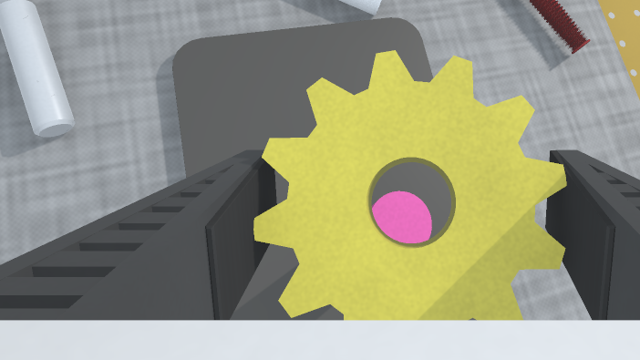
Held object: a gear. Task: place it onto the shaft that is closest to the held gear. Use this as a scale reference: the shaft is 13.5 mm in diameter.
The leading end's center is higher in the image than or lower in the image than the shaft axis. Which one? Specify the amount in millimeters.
higher, 1.7 mm
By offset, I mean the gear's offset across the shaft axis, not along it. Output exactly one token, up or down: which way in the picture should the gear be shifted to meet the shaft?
down
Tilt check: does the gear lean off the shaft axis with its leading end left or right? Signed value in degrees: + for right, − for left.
14
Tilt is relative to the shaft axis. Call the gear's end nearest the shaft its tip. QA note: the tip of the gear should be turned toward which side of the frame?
Left
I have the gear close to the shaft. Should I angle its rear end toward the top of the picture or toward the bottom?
Top
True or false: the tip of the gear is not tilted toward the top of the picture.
False
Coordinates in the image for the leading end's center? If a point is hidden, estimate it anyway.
x=411, y=202
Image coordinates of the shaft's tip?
x=400, y=223
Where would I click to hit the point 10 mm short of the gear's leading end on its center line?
x=411, y=202
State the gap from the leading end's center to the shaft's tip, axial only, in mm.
15.0 mm
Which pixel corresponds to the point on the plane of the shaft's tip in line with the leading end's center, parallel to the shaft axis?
x=393, y=214
